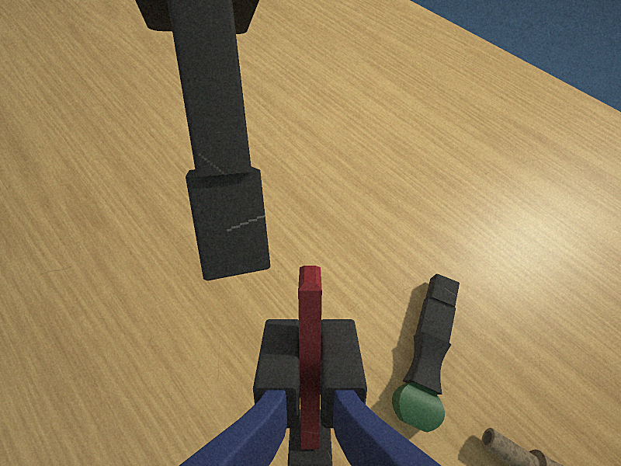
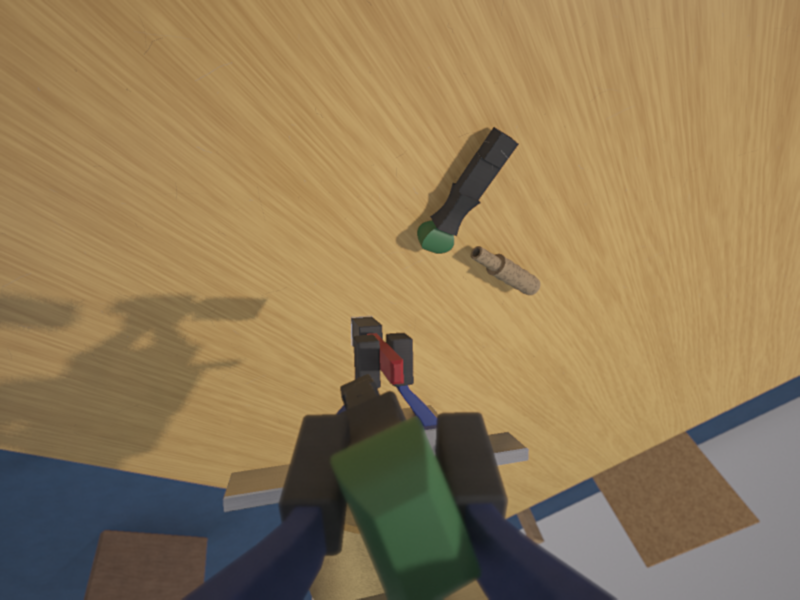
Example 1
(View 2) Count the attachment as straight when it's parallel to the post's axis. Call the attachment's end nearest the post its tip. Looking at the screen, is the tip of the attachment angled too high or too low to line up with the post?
Too low

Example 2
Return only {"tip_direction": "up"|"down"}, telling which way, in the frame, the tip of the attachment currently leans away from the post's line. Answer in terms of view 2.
{"tip_direction": "down"}

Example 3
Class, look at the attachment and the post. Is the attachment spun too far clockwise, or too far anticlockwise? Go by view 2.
anticlockwise

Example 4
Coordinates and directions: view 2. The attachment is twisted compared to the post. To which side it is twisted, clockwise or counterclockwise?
Counterclockwise

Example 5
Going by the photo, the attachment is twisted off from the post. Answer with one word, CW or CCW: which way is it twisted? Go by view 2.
CCW

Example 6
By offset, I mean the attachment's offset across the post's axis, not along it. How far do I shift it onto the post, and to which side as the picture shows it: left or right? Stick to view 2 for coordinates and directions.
13.8 mm to the right

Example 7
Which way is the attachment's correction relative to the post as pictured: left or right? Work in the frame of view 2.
Right

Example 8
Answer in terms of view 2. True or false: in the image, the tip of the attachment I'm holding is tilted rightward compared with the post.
True

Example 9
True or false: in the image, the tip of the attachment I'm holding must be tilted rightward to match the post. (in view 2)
False

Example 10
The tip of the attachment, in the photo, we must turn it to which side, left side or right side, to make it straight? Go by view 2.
left

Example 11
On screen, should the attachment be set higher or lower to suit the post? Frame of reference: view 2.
higher

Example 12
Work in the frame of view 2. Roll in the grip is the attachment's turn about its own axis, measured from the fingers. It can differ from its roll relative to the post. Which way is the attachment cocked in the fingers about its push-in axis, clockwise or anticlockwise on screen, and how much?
anticlockwise, 22°

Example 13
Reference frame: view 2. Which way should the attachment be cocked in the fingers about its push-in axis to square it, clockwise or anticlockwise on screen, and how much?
clockwise, 22°

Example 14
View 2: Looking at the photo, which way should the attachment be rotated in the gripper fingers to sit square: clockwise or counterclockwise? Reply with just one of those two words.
clockwise
